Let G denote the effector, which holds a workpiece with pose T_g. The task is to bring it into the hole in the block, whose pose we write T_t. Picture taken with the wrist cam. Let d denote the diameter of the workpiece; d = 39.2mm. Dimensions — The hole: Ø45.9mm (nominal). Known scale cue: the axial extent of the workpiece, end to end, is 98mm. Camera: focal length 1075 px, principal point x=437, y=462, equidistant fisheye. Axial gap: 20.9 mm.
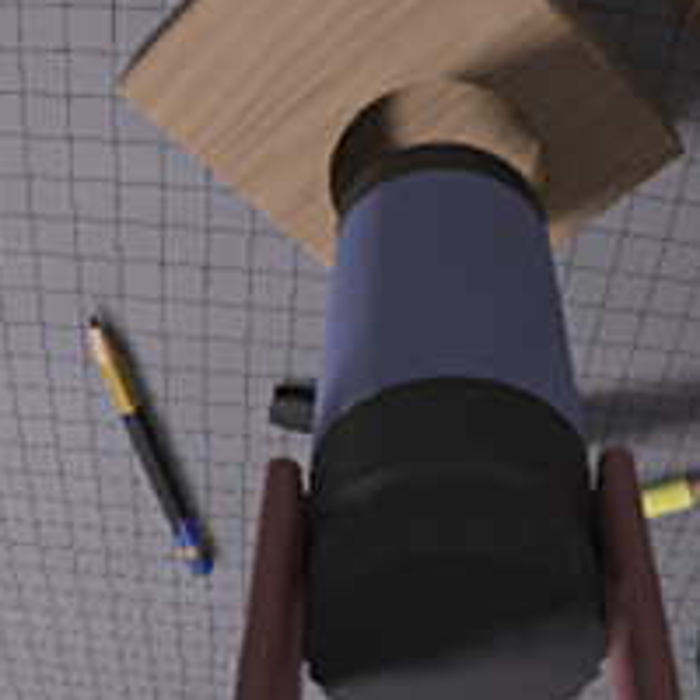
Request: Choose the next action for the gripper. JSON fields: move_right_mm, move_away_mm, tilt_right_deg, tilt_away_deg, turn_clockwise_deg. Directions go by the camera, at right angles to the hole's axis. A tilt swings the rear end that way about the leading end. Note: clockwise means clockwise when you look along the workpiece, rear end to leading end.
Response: {"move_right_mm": 0.0, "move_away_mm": 1.2, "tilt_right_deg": 0, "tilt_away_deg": 0, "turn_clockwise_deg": 0}
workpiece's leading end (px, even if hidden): x=441, y=229
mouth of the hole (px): x=439, y=182
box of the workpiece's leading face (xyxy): [348, 146, 534, 304]
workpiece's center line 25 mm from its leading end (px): x=443, y=304
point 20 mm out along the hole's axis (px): x=441, y=232
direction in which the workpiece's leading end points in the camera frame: [-0.01, -0.69, 0.73]
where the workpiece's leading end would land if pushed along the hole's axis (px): x=439, y=177
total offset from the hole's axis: 1.2 mm
